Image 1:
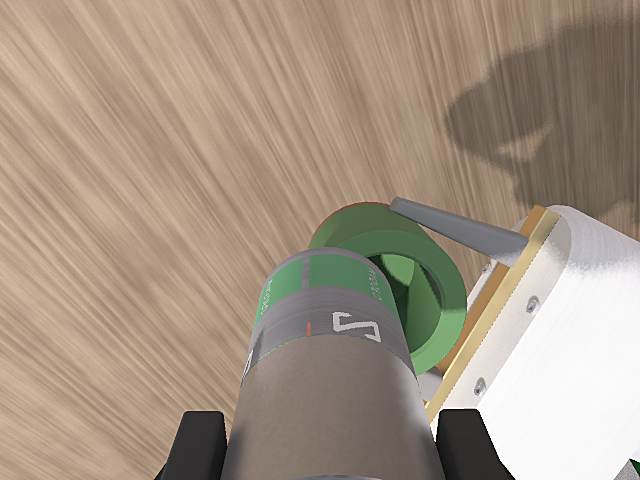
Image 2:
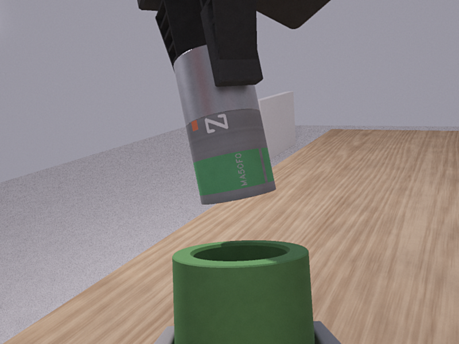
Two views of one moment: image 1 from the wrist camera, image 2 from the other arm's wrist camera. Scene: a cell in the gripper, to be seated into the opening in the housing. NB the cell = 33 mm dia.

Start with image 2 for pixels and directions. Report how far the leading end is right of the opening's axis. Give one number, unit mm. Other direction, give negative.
0.6

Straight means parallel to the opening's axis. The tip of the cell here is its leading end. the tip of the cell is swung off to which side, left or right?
right

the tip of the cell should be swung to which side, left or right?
left

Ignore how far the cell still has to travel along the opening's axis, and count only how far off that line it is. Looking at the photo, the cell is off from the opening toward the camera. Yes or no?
No

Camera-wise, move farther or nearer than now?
Nearer

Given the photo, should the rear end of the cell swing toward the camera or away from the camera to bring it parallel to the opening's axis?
away
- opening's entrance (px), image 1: x=385, y=310
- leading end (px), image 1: x=326, y=306
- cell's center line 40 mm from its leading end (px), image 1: x=330, y=436
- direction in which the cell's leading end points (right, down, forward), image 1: [0.00, -0.41, 0.91]
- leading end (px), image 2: x=238, y=196
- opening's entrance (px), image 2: x=239, y=250
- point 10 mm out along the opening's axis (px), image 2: x=238, y=222
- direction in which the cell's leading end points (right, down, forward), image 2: [0.20, 0.98, -0.01]
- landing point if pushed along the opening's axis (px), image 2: x=240, y=241
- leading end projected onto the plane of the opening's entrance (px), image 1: x=324, y=280

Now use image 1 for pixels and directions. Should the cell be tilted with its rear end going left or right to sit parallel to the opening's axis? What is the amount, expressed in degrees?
right, 2.3°

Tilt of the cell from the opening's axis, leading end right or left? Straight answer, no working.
right
